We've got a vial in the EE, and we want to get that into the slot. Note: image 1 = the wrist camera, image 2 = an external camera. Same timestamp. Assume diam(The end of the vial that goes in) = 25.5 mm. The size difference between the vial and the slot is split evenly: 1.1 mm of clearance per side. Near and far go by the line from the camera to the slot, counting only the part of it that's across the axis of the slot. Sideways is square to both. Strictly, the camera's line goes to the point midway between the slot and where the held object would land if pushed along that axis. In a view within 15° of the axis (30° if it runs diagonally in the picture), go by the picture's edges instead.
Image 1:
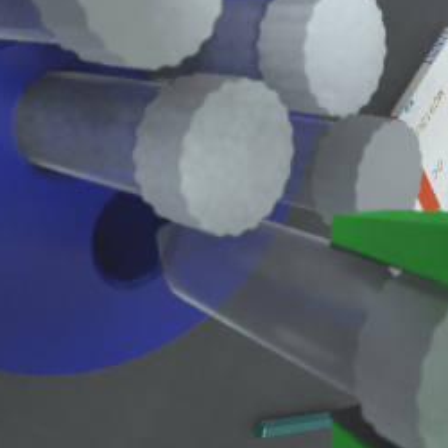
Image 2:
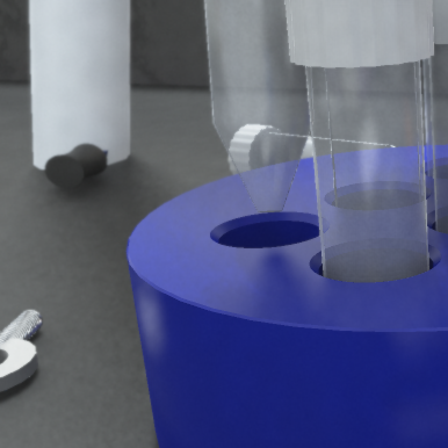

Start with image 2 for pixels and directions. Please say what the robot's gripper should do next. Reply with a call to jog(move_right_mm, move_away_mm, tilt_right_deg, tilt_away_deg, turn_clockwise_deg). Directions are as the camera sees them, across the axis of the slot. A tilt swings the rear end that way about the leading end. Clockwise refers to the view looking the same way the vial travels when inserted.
jog(-0.4, 4.9, -2, -12, 0)
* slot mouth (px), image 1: (138, 234)
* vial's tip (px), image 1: (166, 235)
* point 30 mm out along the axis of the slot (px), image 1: (210, 259)
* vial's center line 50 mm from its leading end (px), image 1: (267, 279)
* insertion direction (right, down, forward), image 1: [-0.76, -0.10, 0.64]
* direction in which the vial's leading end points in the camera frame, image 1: [-0.61, -0.06, 0.79]
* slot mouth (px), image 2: (270, 228)
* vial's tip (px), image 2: (269, 211)
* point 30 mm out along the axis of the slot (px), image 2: (258, 117)
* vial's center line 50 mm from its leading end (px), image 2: (257, 13)
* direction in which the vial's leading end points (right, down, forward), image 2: [0.04, 0.99, 0.14]
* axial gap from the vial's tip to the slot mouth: 6.2 mm
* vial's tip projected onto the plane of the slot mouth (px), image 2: (272, 234)
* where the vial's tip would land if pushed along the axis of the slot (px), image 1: (153, 231)

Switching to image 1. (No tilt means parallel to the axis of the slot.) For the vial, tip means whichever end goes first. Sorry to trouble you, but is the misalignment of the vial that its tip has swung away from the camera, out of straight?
Yes

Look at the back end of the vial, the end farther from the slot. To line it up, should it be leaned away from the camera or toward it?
Away

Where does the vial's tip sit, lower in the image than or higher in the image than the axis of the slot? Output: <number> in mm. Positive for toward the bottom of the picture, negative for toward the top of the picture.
-2.2

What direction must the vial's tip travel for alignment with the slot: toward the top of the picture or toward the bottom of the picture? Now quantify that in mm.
down, 2.2 mm
